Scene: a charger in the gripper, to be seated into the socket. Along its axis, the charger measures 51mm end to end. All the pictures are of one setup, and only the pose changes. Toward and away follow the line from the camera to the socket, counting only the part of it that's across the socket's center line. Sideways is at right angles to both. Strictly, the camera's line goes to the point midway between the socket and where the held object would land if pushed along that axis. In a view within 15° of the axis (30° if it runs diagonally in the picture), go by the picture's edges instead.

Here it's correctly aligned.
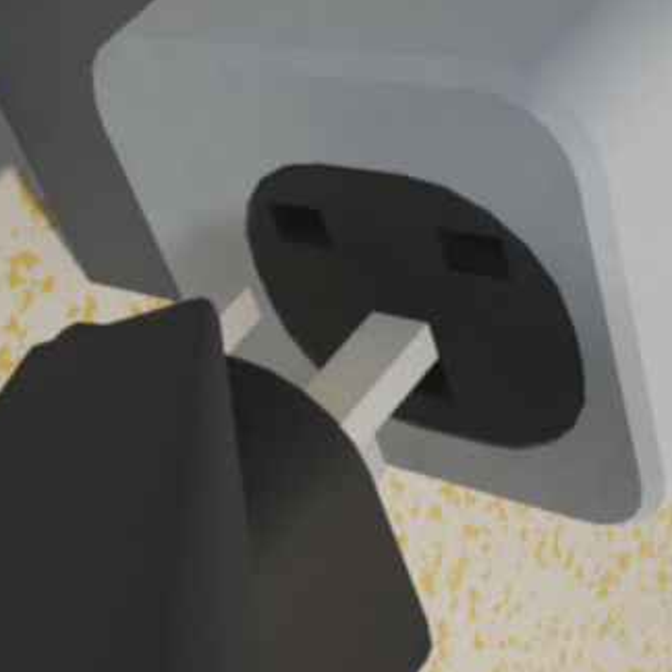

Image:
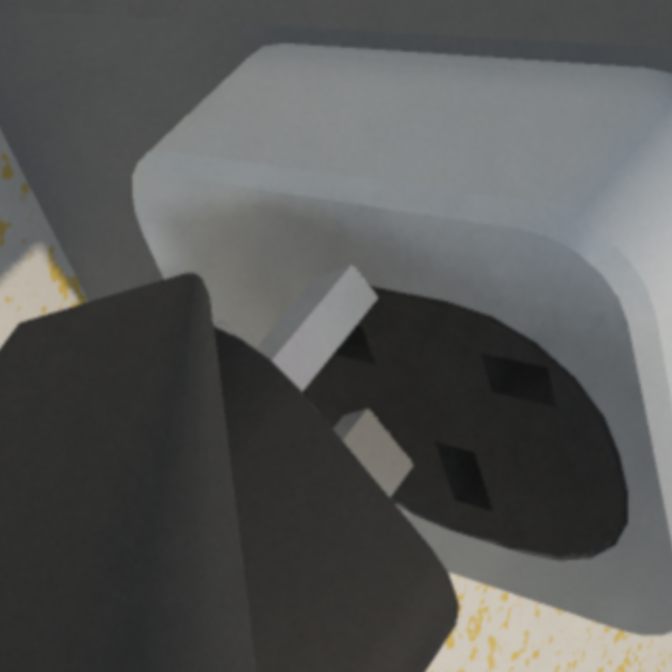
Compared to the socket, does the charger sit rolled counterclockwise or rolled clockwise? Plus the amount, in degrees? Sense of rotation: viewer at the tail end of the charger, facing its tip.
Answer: 26° counterclockwise

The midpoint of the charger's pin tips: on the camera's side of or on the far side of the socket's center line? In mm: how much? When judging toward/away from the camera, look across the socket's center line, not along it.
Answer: 1.3 mm to the camera's side
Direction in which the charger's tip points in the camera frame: [0.55, -0.70, 0.45]
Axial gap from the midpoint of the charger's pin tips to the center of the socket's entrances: 5.4 mm

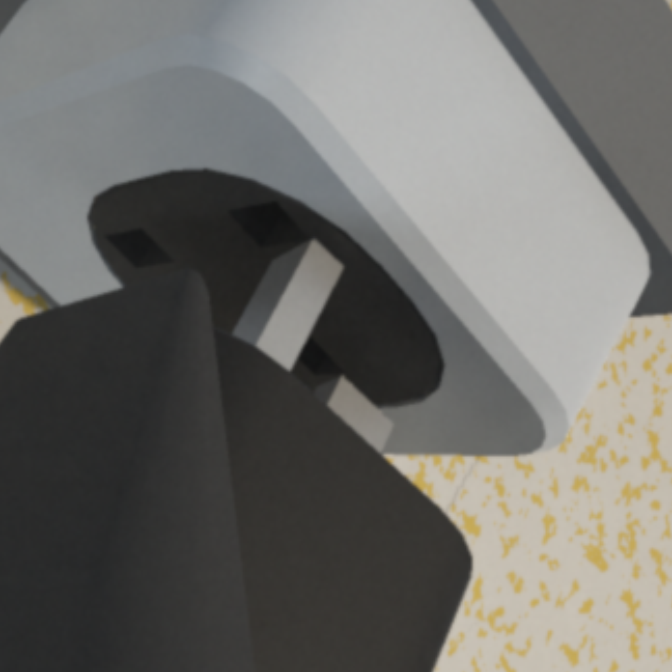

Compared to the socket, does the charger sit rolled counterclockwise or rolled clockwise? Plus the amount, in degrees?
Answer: 9° counterclockwise
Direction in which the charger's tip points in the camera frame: [0.40, -0.80, 0.46]
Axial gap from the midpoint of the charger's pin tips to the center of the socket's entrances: 2.7 mm

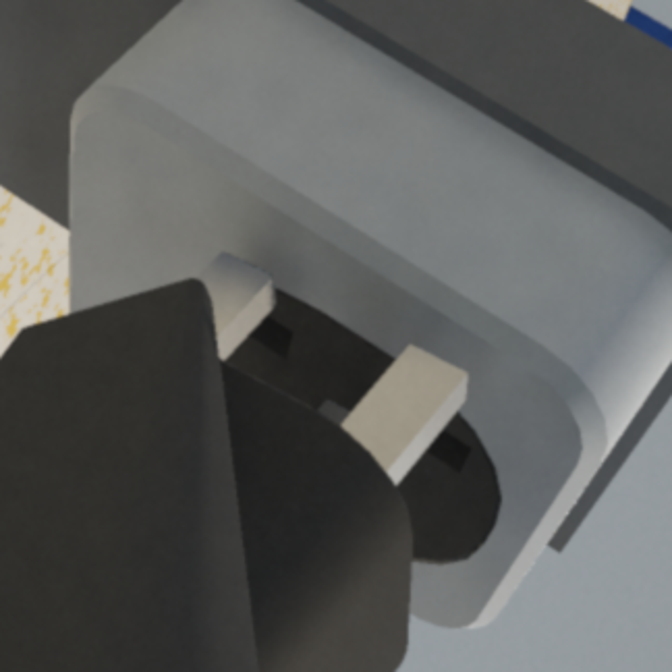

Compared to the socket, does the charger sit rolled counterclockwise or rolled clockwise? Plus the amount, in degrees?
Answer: 13° counterclockwise

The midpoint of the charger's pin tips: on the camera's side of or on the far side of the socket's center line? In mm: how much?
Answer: 11.9 mm to the camera's side
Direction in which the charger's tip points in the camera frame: [0.59, -0.70, 0.40]
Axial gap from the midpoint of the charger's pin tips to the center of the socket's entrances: 1.8 mm

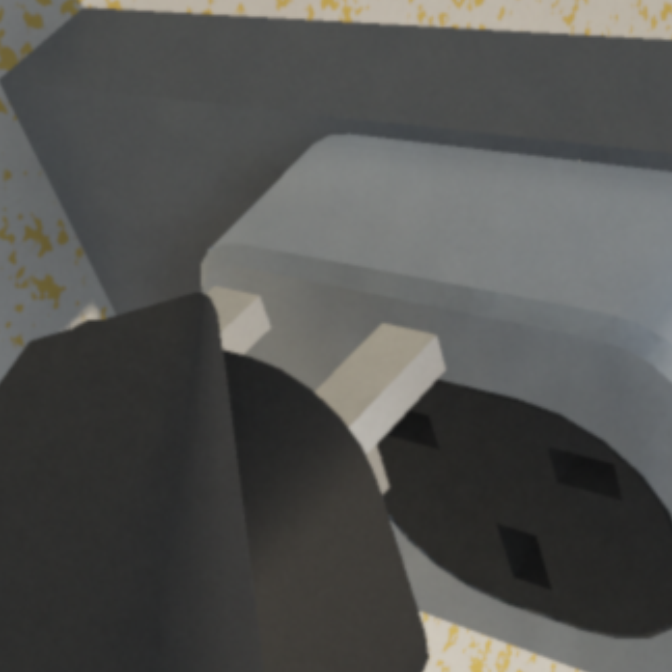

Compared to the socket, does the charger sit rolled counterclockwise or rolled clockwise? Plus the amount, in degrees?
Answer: 0°

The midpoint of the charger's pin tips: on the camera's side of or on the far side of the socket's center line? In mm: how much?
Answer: 7.2 mm to the camera's side
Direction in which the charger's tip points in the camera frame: [0.62, -0.66, 0.43]
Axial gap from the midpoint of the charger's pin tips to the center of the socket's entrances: 5.7 mm

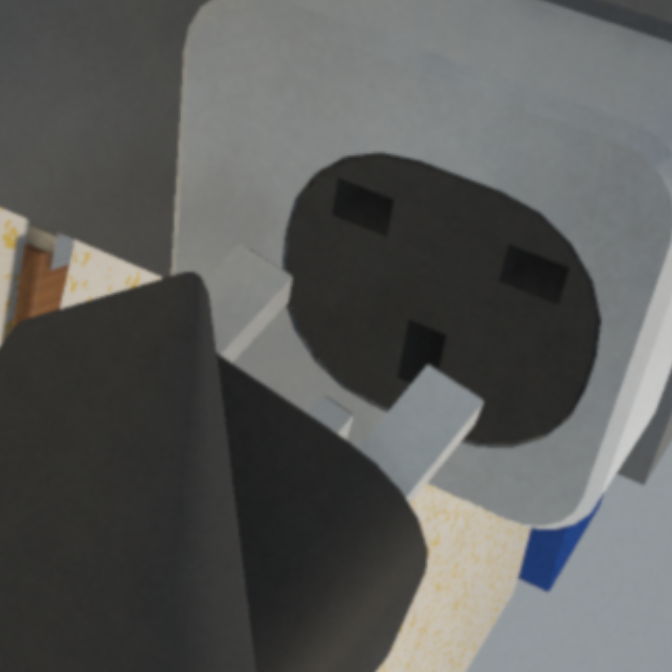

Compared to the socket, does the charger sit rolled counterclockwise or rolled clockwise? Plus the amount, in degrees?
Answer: 10° clockwise

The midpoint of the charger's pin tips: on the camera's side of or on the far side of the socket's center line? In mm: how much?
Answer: 9.7 mm to the camera's side
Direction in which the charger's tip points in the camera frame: [0.59, -0.70, 0.40]
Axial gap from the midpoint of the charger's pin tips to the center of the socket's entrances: 30.1 mm

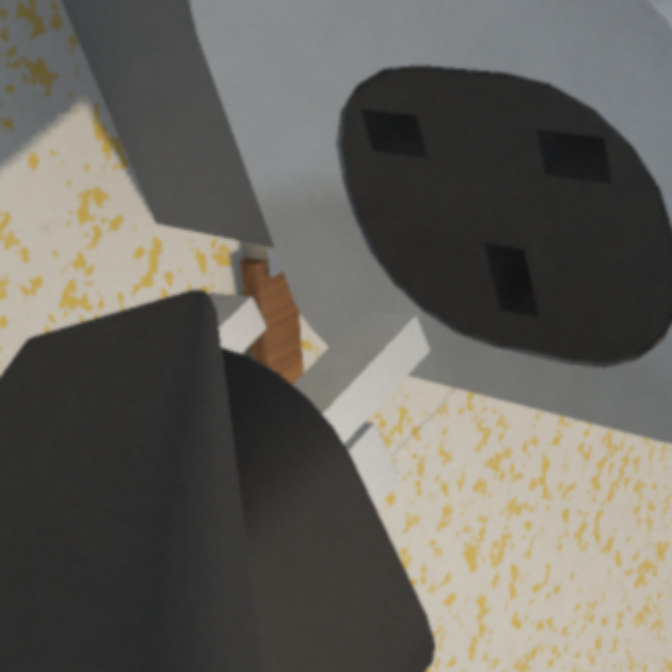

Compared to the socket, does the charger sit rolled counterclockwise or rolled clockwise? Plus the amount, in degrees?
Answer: 7° counterclockwise

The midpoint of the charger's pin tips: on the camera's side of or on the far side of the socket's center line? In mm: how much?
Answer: 5.5 mm to the far side
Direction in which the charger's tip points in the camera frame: [0.62, -0.67, 0.40]
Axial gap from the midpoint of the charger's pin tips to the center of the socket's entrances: 23.9 mm
